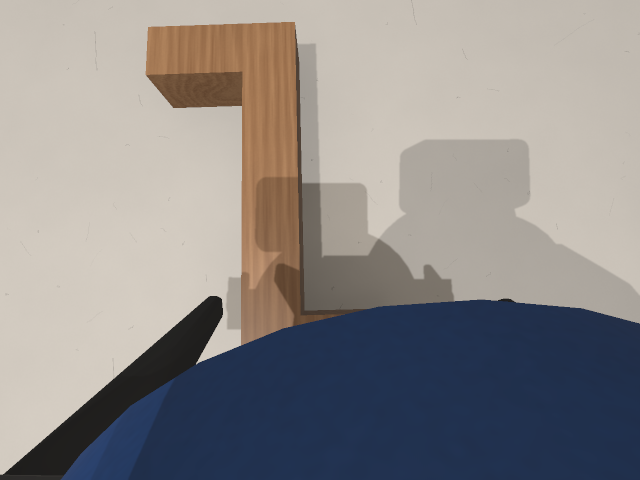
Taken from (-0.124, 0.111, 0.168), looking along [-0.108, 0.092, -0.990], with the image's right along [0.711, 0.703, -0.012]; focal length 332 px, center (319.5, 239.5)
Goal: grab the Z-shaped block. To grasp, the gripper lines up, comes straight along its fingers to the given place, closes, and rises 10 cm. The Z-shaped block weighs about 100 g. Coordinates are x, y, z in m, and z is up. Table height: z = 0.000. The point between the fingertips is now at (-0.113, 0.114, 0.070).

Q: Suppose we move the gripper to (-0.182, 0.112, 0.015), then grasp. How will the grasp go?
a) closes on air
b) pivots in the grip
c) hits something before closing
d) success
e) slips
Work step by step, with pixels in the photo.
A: Open fingertips: (155, 197) and (322, 198)
Their height above the table: 0.015 m
Way in: clear.
The fingers overlap it by 0.016 m from their tips.
Width at the pads: 0.024 m
Once gripped, the pads press on it head-on.
Weight: about 100 g
Center of mass: (274, 195)
The pads can hold that.
Answer: d

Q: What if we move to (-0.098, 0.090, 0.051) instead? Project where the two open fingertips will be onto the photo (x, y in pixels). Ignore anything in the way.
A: (218, 386) and (454, 389)

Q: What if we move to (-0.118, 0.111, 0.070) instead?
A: (203, 299) and (475, 302)
